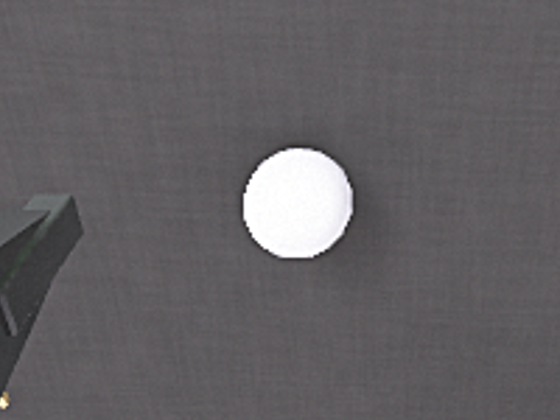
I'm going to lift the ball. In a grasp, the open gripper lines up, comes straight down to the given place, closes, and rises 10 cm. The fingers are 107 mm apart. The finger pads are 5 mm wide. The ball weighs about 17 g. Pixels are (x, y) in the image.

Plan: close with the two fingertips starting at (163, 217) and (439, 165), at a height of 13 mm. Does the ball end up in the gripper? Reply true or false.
true
